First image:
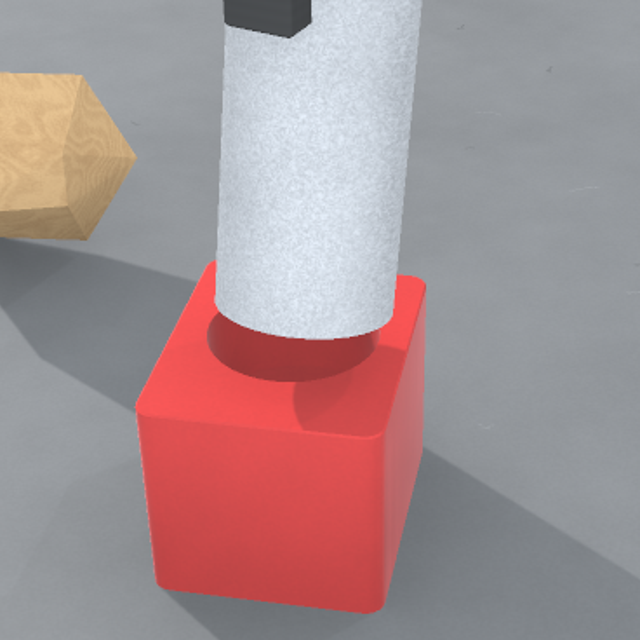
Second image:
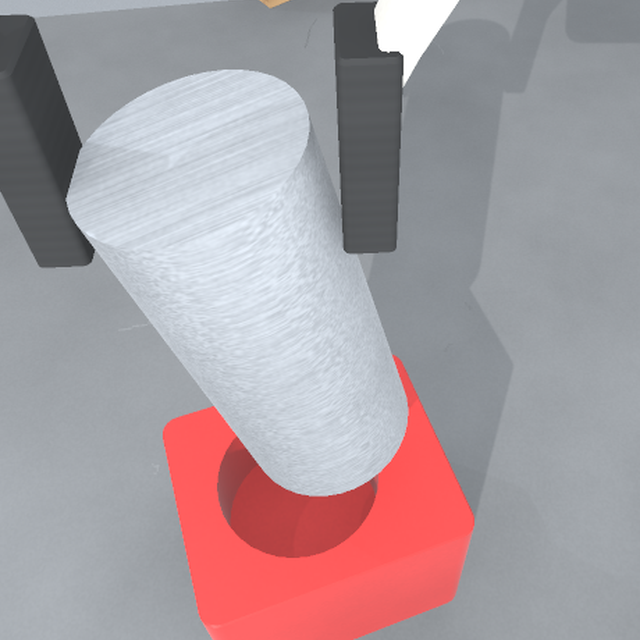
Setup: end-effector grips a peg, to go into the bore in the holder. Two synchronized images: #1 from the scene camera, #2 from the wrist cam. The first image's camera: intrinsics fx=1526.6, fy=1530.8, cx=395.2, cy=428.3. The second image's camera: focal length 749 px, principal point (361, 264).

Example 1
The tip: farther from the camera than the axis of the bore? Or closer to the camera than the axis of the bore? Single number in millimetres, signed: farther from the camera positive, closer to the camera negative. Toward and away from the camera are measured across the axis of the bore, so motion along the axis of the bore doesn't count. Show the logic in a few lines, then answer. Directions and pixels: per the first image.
The first image: tip at (304, 304), bore at (293, 332)
The second image: tip at (328, 417), bore at (298, 476)
Let g be the gap along the axis, d the offset away from the first image's camera, and s the offset to the right in the first image
s ≈ 2.1 mm
In the first image it looks 4.8 mm out along the axis: 0.84 g + 0.55 d = 4.8
In the second image it looks 7.6 mm across the axis (right is positive): -0.93 d - 0.36 s = 7.6
Solving: g = 11.6 mm, d = -9.0 mm
Answer: -9.0
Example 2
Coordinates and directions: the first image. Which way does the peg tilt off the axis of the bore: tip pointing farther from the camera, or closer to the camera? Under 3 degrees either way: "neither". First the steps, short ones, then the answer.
If it were straight, the peg would be seen about 58° from end-on
It's seen about 69° from end-on
Its rear end leans 69 - 58 = 11° farther from the camera, so its tip points closer to the camera
Answer: Closer
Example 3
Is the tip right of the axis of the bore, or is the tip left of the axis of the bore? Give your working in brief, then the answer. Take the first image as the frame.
Tip at (304, 304), bore at (293, 332)
Gap along the axis ≈ 11.6 mm
Pushed straight in, it lands at (306, 359)
Its miss has a component of 11.5 px right
Scale that way ≈ 5.51 px/mm
Offset = 11.5 / 5.51 = 2.1 mm
Answer: Right
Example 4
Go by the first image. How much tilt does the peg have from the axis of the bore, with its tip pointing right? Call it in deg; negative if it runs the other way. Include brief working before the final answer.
Tip at (304, 304)
30 mm back along its center line: (315, 135)
If it were straight, that would be at (299, 147)
The difference has a component of 16.8 px right
At about 6.07 px/mm, that's 16.8 / 6.07 = 2.8 mm
Its rear end leans asin(2.8 / 30) = 5° that way, so its tip points left
Answer: -5
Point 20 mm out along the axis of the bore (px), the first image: (290, 236)
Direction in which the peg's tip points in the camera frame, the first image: [-0.09, 0.90, 0.43]
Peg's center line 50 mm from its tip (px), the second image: (241, 254)
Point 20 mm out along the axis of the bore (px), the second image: (289, 427)
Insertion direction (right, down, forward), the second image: [0.01, 0.65, 0.76]
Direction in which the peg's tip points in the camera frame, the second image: [0.21, 0.62, 0.76]
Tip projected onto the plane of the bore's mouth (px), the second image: (330, 445)
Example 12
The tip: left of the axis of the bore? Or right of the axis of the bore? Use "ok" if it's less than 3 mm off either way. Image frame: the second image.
Right
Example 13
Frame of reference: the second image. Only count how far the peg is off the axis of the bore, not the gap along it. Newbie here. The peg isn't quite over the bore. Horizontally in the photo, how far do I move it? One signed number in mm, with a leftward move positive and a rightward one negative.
+7.3 mm
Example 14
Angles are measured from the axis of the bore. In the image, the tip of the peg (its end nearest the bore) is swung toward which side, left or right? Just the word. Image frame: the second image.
right
